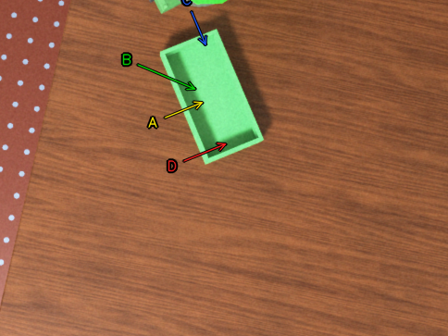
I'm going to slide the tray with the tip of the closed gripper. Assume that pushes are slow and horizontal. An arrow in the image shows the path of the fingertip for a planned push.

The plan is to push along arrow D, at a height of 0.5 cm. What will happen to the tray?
It slides, and turns counterclockwise by about 20° (seen from above).
